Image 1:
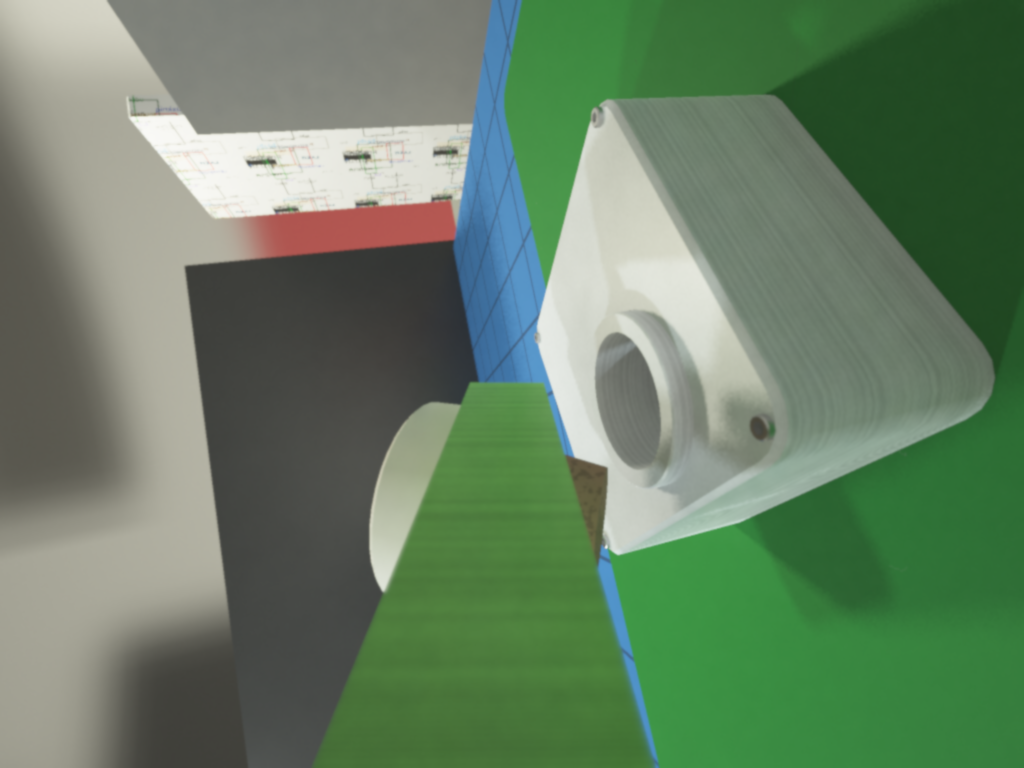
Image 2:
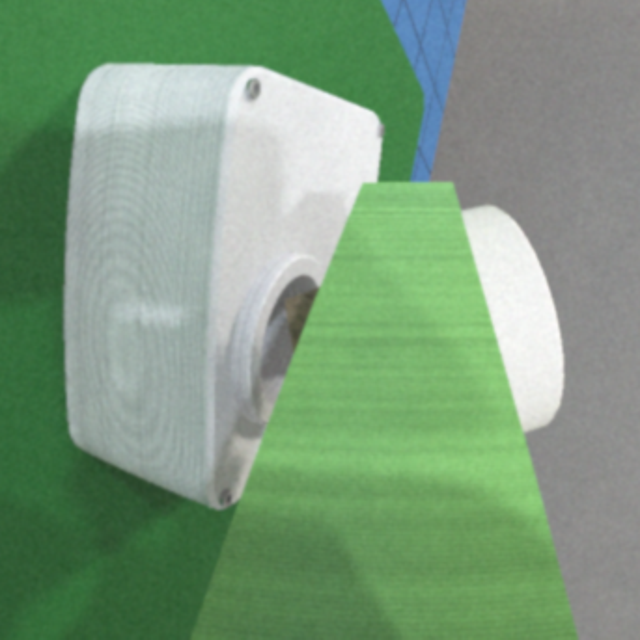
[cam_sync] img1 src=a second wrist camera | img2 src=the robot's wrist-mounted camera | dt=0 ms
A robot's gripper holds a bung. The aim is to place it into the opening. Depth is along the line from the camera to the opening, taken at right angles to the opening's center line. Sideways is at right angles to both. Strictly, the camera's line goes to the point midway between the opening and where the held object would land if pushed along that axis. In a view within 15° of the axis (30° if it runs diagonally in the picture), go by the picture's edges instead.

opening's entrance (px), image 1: (623, 401)
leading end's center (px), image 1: (600, 527)
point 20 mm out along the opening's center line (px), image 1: (547, 415)
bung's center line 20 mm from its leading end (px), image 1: (515, 512)
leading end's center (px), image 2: (300, 366)
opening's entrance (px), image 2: (294, 342)
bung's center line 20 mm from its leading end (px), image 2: (399, 344)
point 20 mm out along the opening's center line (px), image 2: (370, 359)
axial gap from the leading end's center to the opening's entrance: 14.4 mm
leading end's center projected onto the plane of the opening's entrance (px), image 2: (238, 350)
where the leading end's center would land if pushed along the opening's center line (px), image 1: (657, 512)
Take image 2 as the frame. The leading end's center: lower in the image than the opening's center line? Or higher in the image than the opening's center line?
lower
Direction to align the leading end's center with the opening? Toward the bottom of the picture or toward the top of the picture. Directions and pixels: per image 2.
up
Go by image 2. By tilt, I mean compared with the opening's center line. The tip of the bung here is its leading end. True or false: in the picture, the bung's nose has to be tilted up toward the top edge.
True
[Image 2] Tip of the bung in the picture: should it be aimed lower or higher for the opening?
higher
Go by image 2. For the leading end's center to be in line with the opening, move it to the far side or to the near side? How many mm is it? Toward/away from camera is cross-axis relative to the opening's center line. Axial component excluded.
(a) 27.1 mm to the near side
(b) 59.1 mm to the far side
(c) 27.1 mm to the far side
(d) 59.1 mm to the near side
c
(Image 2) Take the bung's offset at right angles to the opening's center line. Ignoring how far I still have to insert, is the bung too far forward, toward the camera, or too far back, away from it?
It's too far forward.
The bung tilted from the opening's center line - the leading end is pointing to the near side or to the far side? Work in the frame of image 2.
near side
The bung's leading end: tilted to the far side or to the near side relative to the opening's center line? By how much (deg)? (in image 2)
20 degrees to the near side
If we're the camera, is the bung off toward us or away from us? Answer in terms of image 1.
toward us
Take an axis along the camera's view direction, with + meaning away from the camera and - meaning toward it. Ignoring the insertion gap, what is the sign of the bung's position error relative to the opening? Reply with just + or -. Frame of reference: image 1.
-
